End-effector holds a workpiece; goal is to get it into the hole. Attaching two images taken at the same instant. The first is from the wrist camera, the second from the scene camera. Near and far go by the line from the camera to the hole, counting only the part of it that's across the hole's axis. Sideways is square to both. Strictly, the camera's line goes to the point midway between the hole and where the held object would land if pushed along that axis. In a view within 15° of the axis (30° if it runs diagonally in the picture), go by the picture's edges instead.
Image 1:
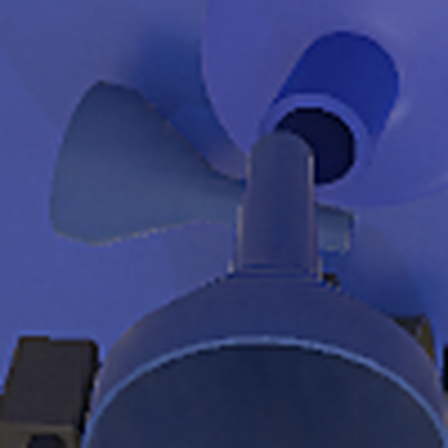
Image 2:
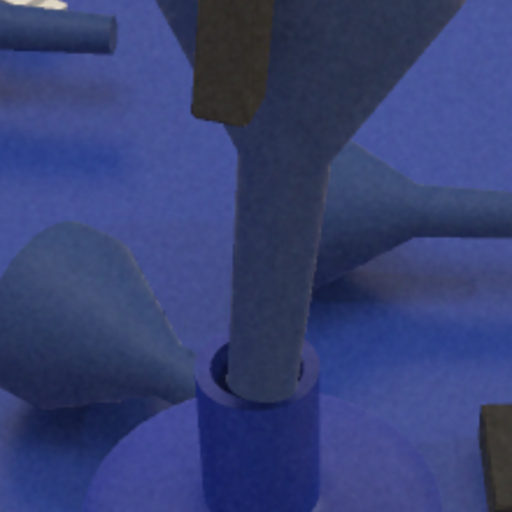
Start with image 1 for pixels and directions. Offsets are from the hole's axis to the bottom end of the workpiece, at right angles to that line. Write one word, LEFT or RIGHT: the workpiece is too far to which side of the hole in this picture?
LEFT
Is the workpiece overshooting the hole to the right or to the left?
left
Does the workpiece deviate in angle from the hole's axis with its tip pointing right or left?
left
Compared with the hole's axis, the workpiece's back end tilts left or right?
right
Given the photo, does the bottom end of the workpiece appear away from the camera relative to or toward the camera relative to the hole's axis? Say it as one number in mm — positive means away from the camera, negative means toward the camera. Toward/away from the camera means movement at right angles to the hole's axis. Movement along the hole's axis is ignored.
4
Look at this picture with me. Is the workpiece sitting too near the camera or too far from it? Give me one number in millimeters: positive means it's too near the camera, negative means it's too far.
-4 mm
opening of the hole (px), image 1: [313, 146]
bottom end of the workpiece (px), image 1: [280, 159]
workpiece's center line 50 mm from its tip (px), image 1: [272, 351]
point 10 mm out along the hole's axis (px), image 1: [299, 174]
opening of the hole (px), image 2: [257, 366]
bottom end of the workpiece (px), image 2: [262, 383]
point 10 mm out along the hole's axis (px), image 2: [255, 318]
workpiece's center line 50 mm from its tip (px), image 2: [292, 70]
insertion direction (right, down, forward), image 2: [-0.02, 0.66, 0.75]
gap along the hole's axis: 2 mm
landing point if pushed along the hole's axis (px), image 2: [262, 392]
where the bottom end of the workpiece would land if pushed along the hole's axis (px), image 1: [283, 154]
